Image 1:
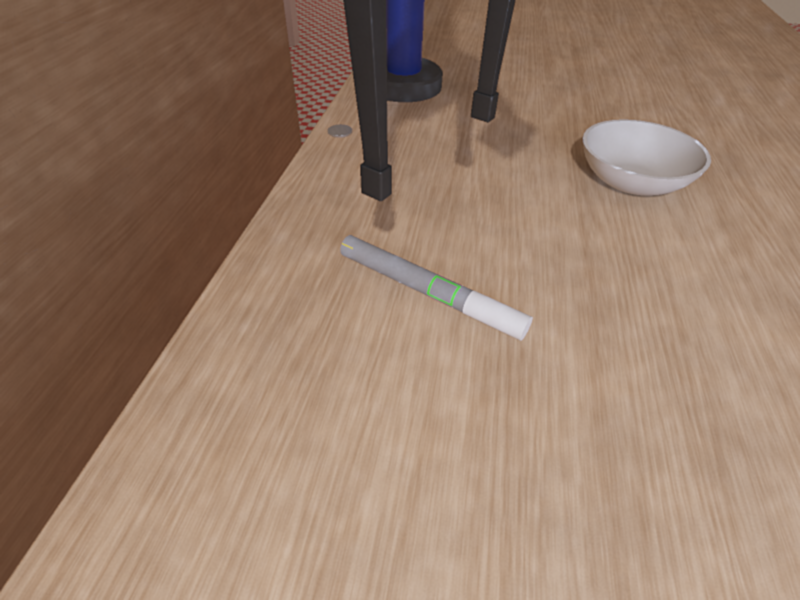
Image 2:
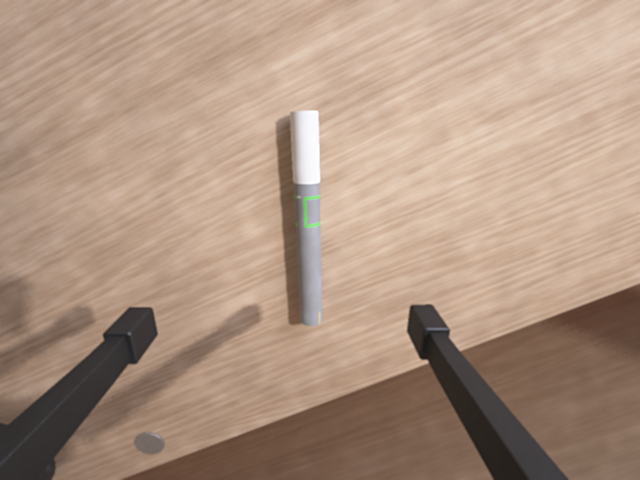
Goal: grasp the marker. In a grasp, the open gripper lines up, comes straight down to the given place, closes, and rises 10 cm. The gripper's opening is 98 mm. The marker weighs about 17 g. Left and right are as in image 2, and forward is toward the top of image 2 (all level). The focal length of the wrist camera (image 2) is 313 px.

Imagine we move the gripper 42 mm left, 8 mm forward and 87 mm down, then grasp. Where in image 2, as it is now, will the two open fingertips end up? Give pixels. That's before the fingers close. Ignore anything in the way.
(150, 231) and (304, 231)

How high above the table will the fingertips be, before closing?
10 mm

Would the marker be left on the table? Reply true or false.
true

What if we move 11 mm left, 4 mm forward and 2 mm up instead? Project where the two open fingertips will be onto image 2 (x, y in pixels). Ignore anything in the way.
(122, 314) and (382, 312)

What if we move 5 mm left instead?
(143, 321) and (395, 318)

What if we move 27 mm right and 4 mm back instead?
(226, 328) and (472, 325)

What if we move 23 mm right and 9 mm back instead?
(218, 339) and (460, 336)

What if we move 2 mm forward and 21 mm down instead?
(177, 288) and (394, 287)

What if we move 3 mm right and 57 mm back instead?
(186, 429) and (403, 424)

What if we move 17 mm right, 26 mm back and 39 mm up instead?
(169, 470) and (490, 461)

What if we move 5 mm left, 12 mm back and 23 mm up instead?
(114, 392) and (408, 386)
